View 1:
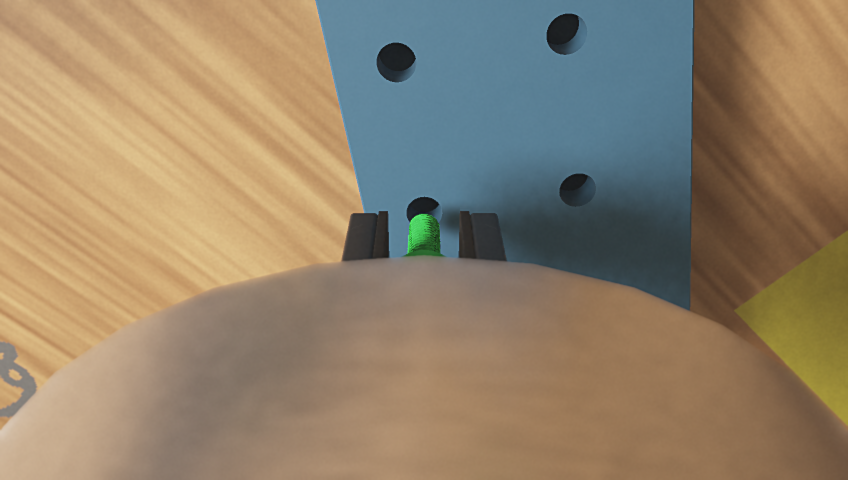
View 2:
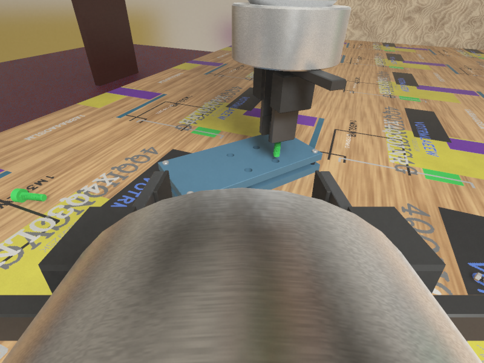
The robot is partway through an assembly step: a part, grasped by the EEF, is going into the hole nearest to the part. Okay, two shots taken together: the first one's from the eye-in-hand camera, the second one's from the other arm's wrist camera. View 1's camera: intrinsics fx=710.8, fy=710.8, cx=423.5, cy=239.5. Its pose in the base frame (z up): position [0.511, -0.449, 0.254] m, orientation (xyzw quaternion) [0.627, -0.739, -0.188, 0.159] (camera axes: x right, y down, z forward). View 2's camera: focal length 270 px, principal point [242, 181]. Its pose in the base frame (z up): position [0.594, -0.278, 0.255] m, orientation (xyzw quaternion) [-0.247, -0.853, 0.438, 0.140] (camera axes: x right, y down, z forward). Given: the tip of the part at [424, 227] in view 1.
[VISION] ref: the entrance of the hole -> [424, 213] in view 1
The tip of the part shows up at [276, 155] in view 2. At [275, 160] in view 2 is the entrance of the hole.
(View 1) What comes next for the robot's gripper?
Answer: It's lined up and straight, so push it straight in.
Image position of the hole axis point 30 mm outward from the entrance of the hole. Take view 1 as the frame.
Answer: [424, 295]
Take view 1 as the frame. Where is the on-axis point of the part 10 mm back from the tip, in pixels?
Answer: [424, 252]
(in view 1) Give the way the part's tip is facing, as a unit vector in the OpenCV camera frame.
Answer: [0.00, -0.48, 0.88]
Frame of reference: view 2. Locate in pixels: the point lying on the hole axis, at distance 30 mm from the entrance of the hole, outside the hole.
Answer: [278, 130]
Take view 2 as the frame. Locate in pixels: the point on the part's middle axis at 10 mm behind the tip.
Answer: [277, 145]
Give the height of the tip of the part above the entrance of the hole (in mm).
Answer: 5.6 mm
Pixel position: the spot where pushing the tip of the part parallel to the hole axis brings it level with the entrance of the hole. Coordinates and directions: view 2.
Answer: [275, 160]
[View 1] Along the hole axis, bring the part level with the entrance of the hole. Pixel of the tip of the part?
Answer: [424, 213]
